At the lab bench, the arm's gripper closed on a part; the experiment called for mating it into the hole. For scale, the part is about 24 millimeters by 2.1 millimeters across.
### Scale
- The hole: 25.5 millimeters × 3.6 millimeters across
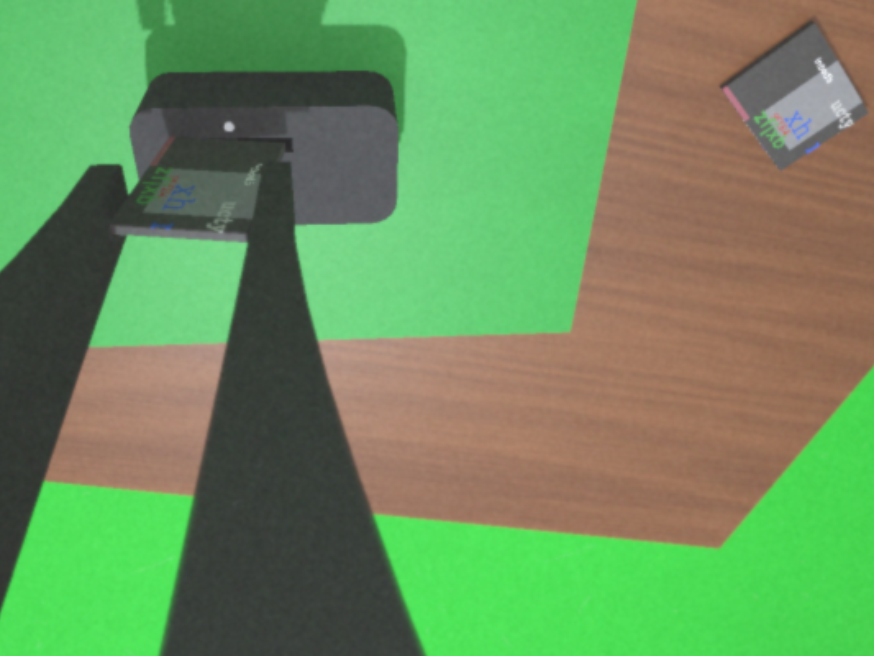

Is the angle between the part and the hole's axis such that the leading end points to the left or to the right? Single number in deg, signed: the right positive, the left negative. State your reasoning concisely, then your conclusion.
Leading end at (227, 143)
30 mm back along its center line: (181, 227)
If it were straight, that would be at (205, 228)
The difference has a component of 24.1 px to the left
At about 5.95 px/mm, that's 24.1 / 5.95 = 4.1 mm
Its rear end leans asin(4.1 / 30) = 8° that way, so its leading end points to the right
Final answer: 8
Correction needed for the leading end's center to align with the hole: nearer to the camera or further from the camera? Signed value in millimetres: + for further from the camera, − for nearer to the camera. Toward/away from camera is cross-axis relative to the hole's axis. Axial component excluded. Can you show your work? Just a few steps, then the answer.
Leading end at (227, 143), hole at (231, 145)
Gap along the axis ≈ 1.8 mm
Pushed straight in, it lands at (228, 139)
Its miss has a component of 5.0 px nearer to the camera
Scale that way ≈ 4.13 px/mm
Offset = 5.0 / 4.13 = 1.2 mm
Final answer: 1.2
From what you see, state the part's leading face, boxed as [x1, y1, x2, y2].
[169, 136, 285, 151]
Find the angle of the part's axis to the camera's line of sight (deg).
34°
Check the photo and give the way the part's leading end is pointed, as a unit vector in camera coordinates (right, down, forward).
[0.07, -0.55, 0.83]
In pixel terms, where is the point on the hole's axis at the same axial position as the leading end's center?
(230, 149)
